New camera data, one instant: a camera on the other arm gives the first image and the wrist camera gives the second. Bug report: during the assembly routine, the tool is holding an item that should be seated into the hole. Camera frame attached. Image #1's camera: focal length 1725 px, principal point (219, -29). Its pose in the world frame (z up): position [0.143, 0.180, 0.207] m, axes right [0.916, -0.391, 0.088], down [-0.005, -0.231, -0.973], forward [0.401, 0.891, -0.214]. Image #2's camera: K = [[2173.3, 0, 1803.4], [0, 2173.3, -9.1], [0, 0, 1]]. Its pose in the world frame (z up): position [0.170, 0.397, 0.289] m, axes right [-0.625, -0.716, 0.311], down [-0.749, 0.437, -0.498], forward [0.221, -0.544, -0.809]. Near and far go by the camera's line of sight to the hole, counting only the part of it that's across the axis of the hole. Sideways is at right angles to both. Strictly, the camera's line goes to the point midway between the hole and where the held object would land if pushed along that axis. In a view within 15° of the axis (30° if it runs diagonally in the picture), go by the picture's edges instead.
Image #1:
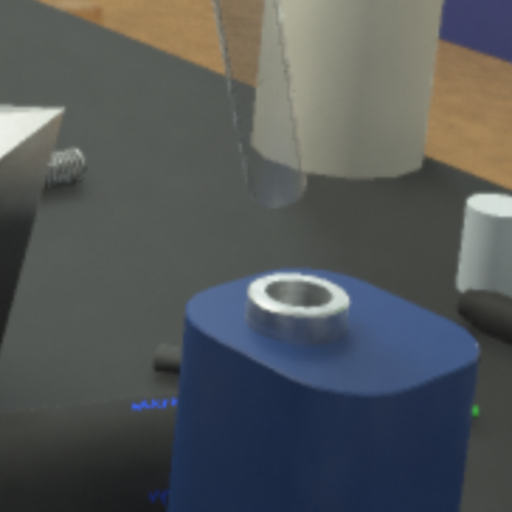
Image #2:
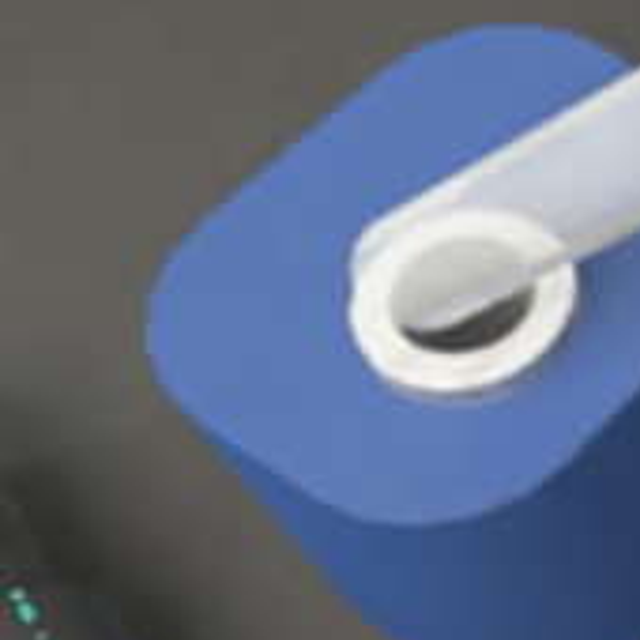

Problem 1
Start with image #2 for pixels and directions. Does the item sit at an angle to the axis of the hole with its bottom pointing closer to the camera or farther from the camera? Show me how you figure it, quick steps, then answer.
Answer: Bottom at (421, 268)
20 mm back along its center line: (550, 199)
If it were straight, that would be at (356, 144)
The difference has a component of 98.8 px closer to the camera
At about 13.9 px/mm, that's 98.8 / 13.9 = 7.1 mm
Its back end leans asin(7.1 / 20) = 21° that way, so its bottom points farther from the camera
Answer: farther
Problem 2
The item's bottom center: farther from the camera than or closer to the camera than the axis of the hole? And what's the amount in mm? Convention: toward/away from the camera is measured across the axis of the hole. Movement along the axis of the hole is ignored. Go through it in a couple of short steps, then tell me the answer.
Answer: Image #2: bottom at (421, 268), hole at (463, 294)
Image #1: bottom at (276, 184), hole at (298, 293)
Let g be the gap along the axis, d the offset away from image #2's camera, and s the offset to the right in image #2
s ≈ -1.7 mm
In image #2 it looks 2.8 mm out along the axis: 0.43 g + 0.9 d + 0.01 s = 2.8
In image #1 it looks 15.0 mm out along the axis: 0.92 g + 0.16 d - 0.35 s = 15.0
Solving: g = 16.5 mm, d = -4.7 mm
Answer: 4.7 mm closer
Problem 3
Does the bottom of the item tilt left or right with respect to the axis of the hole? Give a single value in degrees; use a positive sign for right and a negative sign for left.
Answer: -24
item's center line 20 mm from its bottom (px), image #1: (260, 90)
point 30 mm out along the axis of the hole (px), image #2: (379, 121)
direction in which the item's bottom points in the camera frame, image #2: [-0.78, 0.30, 0.55]
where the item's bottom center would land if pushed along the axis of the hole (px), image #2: (464, 352)
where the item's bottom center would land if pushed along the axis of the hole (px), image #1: (265, 290)
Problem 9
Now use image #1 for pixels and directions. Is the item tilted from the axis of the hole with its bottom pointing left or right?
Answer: right
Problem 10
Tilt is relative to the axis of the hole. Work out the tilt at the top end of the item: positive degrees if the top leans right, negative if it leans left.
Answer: -9°
